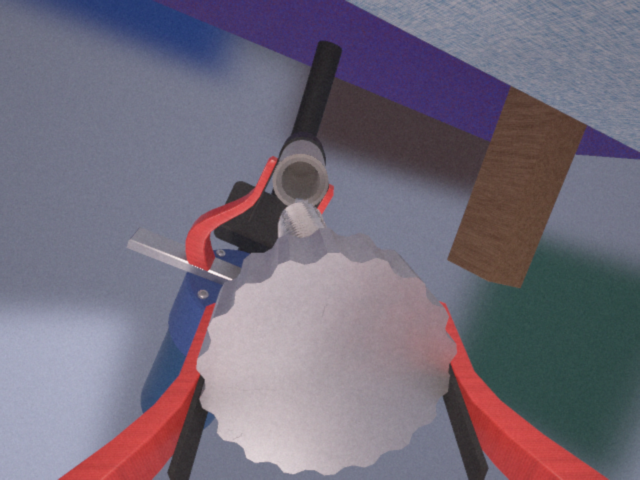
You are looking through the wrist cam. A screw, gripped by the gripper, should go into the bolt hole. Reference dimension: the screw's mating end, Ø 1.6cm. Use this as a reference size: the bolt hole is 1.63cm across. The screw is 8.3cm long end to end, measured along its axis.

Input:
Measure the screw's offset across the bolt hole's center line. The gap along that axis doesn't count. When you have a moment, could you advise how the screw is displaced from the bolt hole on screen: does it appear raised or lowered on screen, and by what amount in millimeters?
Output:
Lowered, 8.8 mm
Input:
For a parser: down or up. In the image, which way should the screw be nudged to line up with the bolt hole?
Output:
up
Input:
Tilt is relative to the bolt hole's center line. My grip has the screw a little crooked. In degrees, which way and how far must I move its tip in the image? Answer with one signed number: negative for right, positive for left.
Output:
-4°
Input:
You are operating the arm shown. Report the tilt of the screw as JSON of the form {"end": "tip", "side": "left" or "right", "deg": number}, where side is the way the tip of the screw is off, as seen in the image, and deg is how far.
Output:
{"end": "tip", "side": "left", "deg": 4}
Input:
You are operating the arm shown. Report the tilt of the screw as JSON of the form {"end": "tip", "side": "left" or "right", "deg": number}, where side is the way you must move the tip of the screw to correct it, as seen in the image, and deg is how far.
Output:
{"end": "tip", "side": "right", "deg": 4}
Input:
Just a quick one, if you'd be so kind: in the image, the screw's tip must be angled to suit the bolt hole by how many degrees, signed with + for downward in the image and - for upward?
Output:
-2°
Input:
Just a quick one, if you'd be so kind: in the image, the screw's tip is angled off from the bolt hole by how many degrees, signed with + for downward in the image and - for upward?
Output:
+2°
